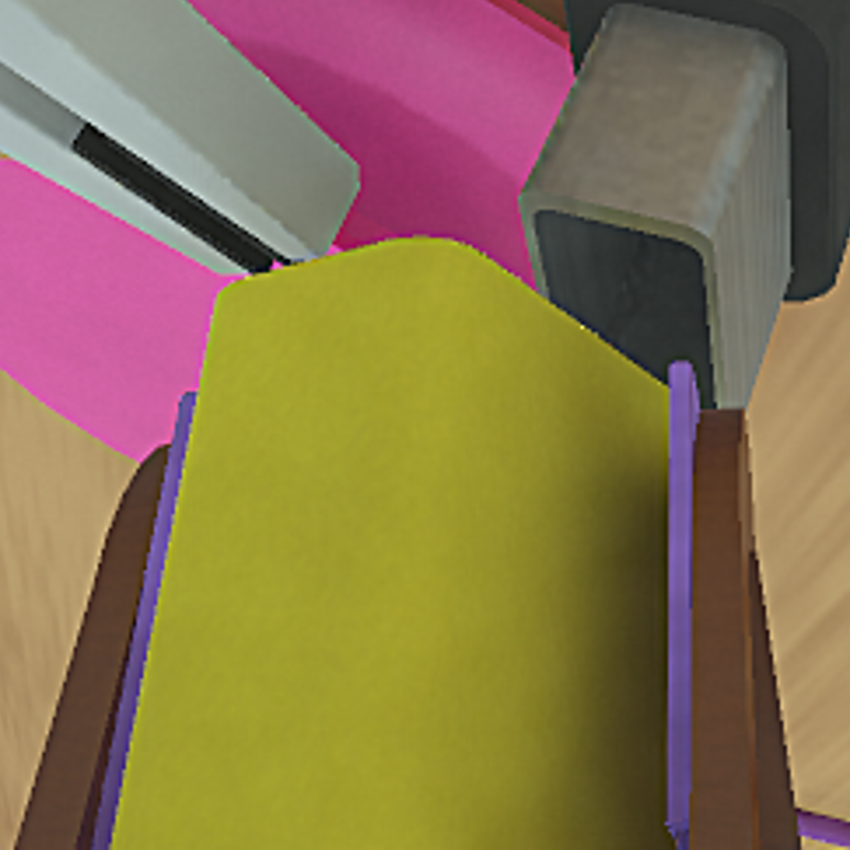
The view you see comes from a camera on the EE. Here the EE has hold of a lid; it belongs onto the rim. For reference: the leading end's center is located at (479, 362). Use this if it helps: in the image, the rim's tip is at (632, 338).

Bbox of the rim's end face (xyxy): [514, 184, 732, 469]
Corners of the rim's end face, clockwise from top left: (514, 184), (712, 231), (732, 469), (566, 426)
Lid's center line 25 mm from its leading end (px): (443, 804)
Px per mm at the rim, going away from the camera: 7.0
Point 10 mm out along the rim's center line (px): (577, 477)
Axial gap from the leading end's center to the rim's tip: 5.7 mm
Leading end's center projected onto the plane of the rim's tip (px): (514, 286)
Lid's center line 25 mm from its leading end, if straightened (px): (290, 772)
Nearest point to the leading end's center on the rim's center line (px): (601, 416)
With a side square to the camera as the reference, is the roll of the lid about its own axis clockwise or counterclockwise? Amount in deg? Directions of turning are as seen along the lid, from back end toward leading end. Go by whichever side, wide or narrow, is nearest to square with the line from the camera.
Counterclockwise, 34°
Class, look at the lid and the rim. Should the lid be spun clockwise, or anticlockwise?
clockwise
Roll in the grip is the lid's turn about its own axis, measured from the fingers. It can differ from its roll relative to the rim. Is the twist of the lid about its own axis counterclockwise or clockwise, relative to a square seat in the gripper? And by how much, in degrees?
Counterclockwise, 22°
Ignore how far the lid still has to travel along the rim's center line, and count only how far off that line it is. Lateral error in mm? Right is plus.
-8.7 mm
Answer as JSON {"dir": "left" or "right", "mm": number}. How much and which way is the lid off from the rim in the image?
{"dir": "left", "mm": 8.7}
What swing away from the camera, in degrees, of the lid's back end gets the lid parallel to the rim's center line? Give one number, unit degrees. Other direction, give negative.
-1
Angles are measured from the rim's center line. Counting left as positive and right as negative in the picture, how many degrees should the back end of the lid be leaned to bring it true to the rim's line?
20°
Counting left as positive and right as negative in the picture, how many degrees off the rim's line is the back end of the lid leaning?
-20°
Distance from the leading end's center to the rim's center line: 8.7 mm
